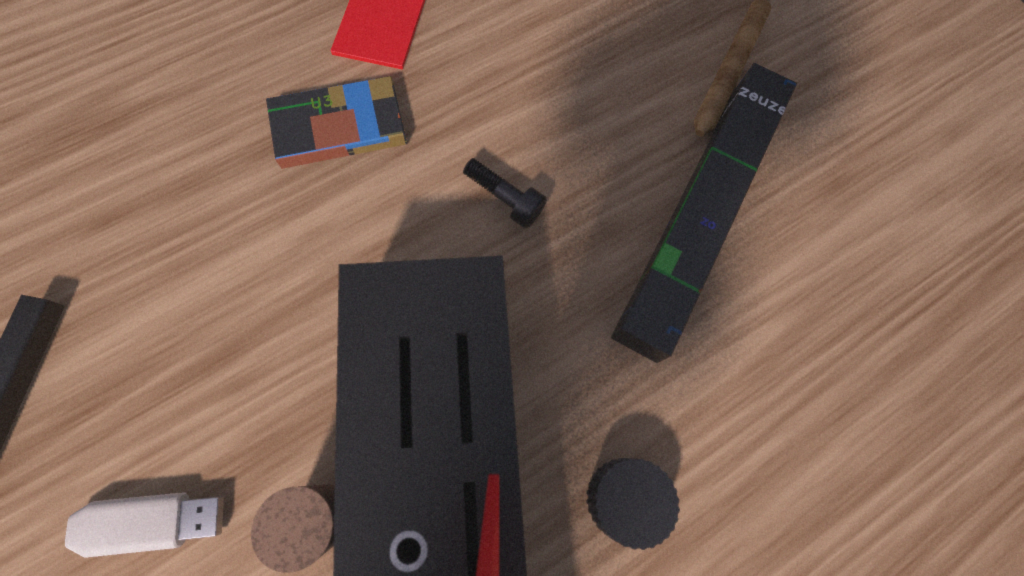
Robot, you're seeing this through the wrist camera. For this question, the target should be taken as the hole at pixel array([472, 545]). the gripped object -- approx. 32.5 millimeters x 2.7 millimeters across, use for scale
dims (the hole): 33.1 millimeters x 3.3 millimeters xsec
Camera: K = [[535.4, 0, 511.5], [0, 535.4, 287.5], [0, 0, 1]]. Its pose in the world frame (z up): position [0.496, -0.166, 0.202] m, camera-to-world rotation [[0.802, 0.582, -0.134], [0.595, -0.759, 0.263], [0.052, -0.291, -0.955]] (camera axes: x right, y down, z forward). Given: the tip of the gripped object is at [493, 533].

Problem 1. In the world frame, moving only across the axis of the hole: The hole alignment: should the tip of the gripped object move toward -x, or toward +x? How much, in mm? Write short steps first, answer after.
Move to the right ≈ -5.9 mm, along [0.80, 0.60, 0.00]
Move toward the bottom of the picture ≈ 3.5 mm, along [0.60, -0.80, 0.00]
x: -5.9 × 0.8 + 3.5 × 0.6 = -2.6 mm
Answer: -x, 2.6 mm

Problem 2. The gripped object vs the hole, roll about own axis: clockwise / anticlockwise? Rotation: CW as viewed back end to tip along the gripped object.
Clockwise

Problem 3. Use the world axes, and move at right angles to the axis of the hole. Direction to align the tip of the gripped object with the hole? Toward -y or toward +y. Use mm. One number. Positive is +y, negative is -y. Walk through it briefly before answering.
Move to the right ≈ -5.9 mm, along [0.80, 0.60, 0.00]
Move toward the bottom of the picture ≈ 3.5 mm, along [0.60, -0.80, 0.00]
y: -5.9 × 0.6 + 3.5 × -0.8 = -6.3 mm
Answer: -6.3

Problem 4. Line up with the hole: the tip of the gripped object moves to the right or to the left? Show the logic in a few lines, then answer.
Tip at [493, 533], hole at [472, 545]
Gap along the axis ≈ 4.9 mm
Pushed straight in, it lands at [493, 531]
Its miss has a component of 21.0 px to the right
Scale that way ≈ 3.59 px/mm
Offset = 21.0 / 3.59 = 5.8 mm
Answer: Left

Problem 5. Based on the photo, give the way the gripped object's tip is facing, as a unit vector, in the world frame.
[-0.13, 0.26, -0.96]

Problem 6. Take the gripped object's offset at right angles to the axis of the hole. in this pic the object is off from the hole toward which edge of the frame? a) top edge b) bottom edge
a

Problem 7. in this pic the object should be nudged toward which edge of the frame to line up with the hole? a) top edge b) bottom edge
b

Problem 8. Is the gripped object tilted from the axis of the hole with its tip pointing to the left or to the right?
Right

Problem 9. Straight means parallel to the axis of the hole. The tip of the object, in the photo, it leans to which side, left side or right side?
right

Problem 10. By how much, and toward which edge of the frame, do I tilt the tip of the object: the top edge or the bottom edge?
17° toward the bottom edge
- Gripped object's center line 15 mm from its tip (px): [491, 562]
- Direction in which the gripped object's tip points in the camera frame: [0.00, 0.00, 1.00]
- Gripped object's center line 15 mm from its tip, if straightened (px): [495, 542]
